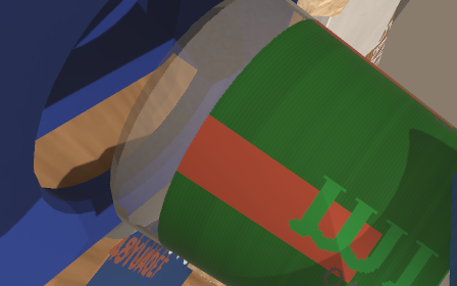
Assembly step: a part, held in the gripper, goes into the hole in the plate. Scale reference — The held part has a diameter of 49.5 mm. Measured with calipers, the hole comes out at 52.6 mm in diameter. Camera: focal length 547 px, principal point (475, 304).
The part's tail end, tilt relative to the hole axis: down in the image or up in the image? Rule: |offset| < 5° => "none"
none
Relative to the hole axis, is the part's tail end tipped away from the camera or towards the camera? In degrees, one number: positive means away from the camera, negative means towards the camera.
-0.3
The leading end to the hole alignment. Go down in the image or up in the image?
down
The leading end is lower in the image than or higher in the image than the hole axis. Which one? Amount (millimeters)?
higher, 1.2 mm
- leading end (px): (200, 106)
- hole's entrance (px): (160, 86)
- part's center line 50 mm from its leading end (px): (426, 262)
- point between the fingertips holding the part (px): (427, 250)
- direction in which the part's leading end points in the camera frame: [-0.80, -0.55, -0.24]
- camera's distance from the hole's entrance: 12.0 cm
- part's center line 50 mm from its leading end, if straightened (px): (425, 263)
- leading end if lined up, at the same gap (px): (197, 112)
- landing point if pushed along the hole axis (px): (163, 80)
